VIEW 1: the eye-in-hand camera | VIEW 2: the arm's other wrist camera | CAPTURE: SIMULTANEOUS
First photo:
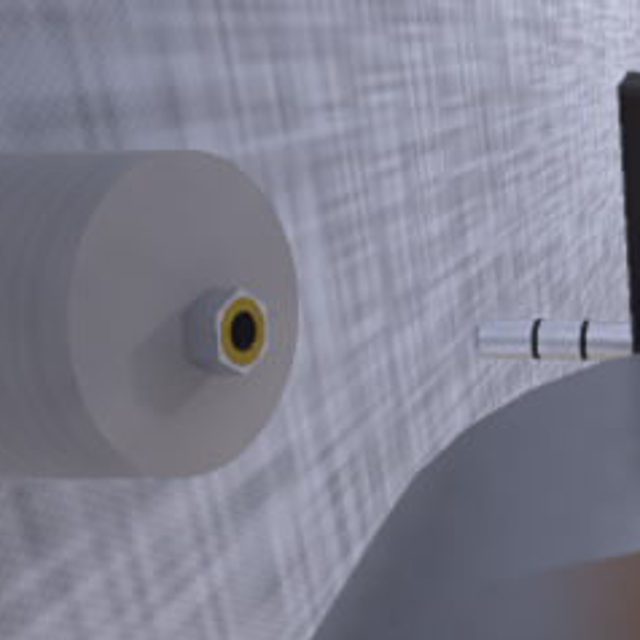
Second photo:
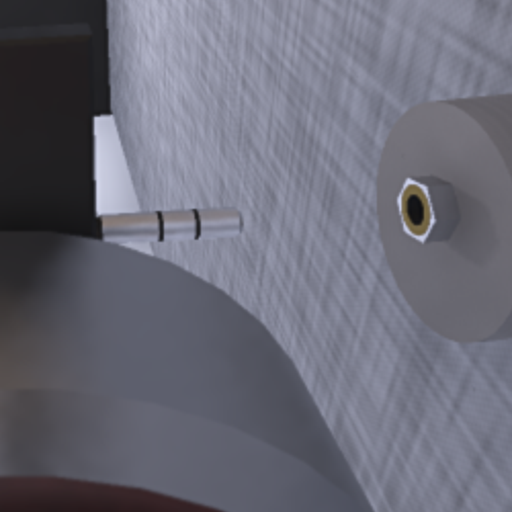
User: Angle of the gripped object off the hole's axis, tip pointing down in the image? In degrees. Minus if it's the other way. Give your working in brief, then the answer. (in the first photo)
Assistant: Tip at [479, 338]
20 mm back along its center line: [606, 340]
If it were straight, that would be at [605, 336]
The difference has a component of 3.8 px down in the image
At about 6.29 px/mm, that's 3.8 / 6.29 = 0.6 mm
Its back end leans asin(0.6 / 20) = 2° that way, so its tip points up in the image
Answer: -2
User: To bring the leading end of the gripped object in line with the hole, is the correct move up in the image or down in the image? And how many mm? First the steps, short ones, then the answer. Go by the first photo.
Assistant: Tip at [479, 338], hole at [243, 331]
Gap along the axis ≈ 36.9 mm
Pushed straight in, it lands at [245, 340]
Its miss has a component of 8.8 px down in the image
Scale that way ≈ 6.32 px/mm
Offset = 8.8 / 6.32 = 1.4 mm
Answer: 1.4 mm up
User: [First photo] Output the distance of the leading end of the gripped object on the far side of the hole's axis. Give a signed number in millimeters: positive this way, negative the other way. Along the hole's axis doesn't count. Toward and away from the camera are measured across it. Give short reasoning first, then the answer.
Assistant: The first photo: tip at [479, 338], hole at [243, 331]
The second photo: tip at [240, 221], hole at [415, 210]
Let g be the gap along the axis, d the offset away from the first photo's camera, and s the offset downward in the first photo
s ≈ 1.4 mm
In the first photo it looks 31.4 mm out along the axis: 0.84 g + 0.54 d = 31.4
In the second photo it looks -1.2 mm across the axis (down is positive): -0.86 d - 0.51 s = -1.2
Solving: g = 37.0 mm, d = 0.6 mm
Answer: 0.6
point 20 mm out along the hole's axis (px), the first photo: [370, 330]
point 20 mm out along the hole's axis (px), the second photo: [319, 219]
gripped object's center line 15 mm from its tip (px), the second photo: [168, 225]
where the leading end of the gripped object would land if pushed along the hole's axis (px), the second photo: [416, 203]
